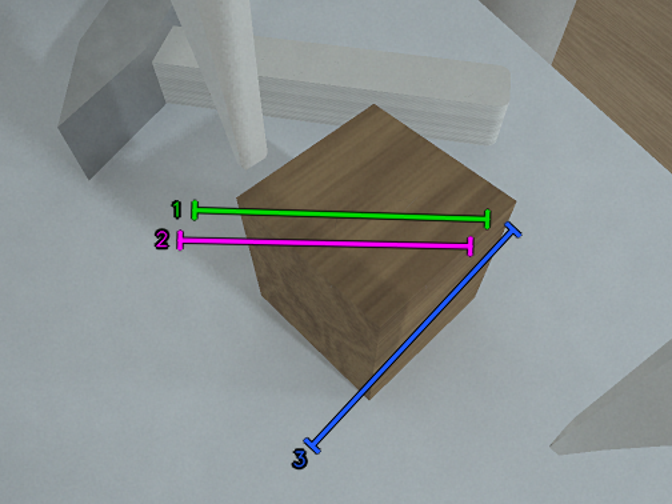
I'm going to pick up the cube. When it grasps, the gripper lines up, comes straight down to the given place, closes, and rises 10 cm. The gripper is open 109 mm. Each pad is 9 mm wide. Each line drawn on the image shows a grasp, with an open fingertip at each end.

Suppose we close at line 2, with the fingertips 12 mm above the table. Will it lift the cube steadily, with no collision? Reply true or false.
false
